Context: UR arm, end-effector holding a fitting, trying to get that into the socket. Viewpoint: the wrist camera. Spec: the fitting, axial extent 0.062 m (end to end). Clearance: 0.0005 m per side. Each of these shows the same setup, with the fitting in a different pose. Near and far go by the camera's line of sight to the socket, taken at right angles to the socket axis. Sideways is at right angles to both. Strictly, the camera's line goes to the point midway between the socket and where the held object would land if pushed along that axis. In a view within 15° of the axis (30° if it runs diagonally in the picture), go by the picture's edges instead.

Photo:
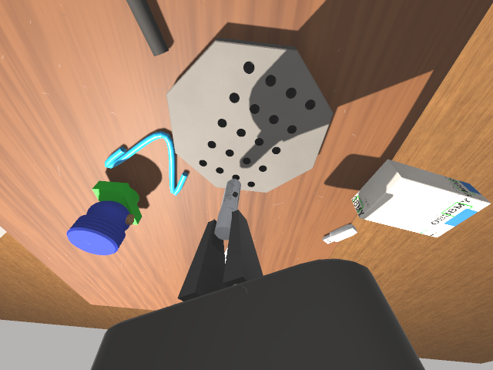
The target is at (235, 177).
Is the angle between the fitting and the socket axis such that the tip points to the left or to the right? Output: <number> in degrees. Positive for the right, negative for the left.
+1

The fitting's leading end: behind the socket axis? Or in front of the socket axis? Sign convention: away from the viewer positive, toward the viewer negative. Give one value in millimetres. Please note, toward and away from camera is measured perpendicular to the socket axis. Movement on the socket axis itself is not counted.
-7.2

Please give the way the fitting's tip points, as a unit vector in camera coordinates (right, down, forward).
[0.07, -0.61, 0.79]

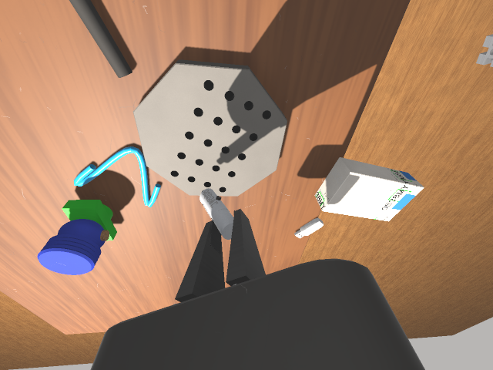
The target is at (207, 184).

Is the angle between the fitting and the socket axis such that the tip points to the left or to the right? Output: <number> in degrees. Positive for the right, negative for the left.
-21

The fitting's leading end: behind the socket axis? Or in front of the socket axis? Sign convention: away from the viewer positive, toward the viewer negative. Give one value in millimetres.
-12.5

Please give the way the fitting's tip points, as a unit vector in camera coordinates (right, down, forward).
[-0.46, -0.41, 0.78]

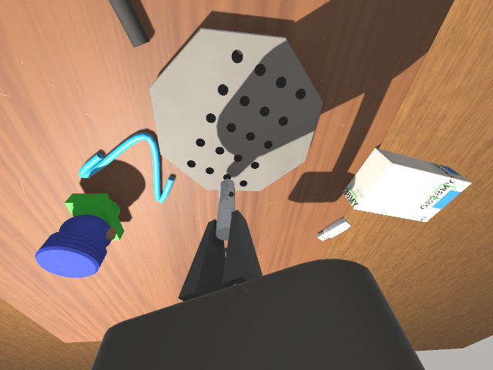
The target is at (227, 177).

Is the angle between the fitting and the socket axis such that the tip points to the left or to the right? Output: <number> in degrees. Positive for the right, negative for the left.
0

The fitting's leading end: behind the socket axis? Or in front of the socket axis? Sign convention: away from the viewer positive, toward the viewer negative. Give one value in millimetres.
0.0

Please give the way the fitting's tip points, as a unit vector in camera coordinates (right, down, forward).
[-0.06, -0.62, 0.78]

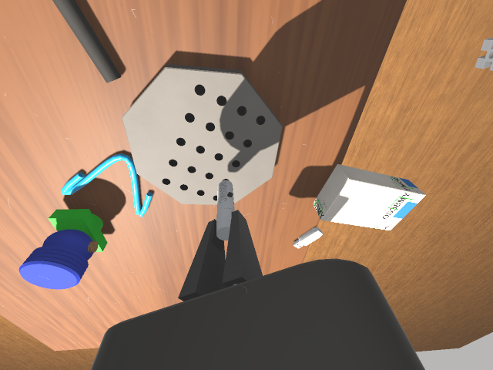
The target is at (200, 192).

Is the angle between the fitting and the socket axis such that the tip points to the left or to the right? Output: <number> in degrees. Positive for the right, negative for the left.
-1

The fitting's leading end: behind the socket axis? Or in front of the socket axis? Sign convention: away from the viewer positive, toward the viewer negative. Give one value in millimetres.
-24.3

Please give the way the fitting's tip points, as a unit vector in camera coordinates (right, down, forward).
[-0.10, -0.59, 0.80]

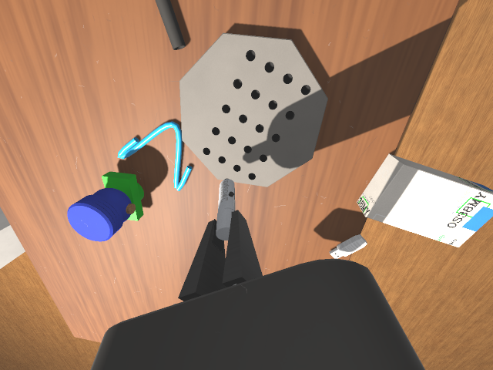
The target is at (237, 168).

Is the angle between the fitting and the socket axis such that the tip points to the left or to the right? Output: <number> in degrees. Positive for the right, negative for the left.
-15

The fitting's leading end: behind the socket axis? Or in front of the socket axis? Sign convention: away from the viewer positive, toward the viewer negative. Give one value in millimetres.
+4.3

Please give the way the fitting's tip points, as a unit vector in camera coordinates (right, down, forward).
[-0.06, -0.62, 0.78]

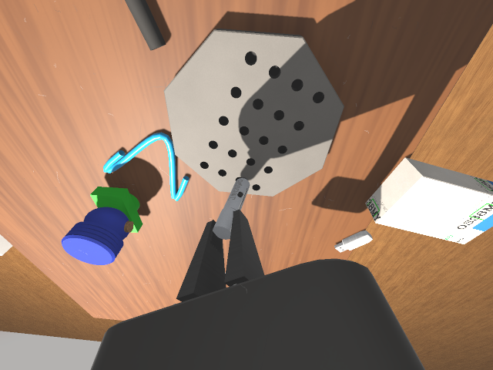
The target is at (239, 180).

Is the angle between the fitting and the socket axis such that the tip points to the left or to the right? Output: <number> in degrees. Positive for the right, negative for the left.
+10

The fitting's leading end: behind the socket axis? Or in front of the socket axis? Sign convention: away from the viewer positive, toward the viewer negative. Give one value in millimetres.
-3.2

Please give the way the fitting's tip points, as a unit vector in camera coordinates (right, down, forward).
[0.24, -0.63, 0.74]

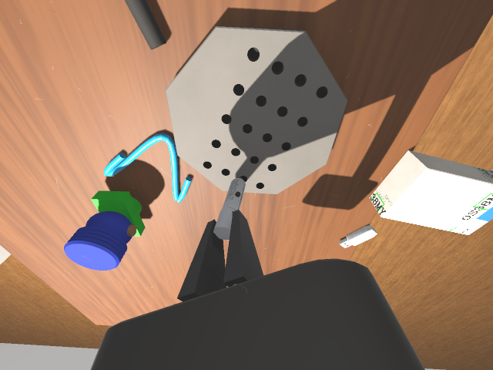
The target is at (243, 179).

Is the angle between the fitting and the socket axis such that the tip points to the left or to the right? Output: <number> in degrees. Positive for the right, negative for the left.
+7

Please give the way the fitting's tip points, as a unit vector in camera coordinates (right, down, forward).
[0.16, -0.63, 0.76]
